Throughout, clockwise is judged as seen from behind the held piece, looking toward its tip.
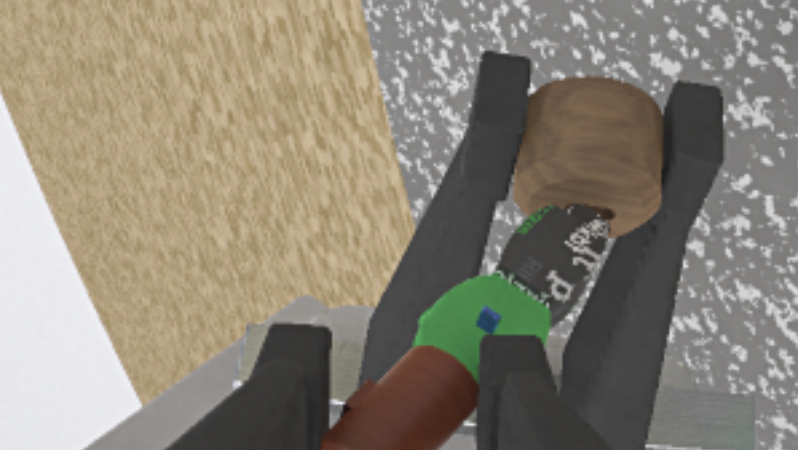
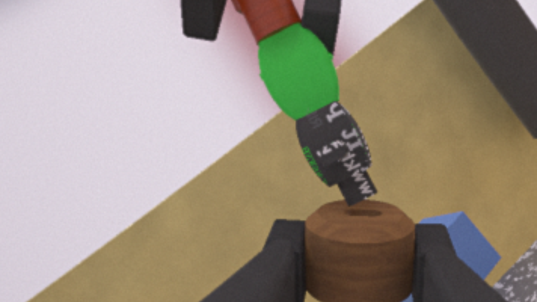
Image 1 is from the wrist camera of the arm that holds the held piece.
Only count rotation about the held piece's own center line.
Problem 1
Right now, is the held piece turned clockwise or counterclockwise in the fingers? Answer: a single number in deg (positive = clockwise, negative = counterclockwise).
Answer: +12
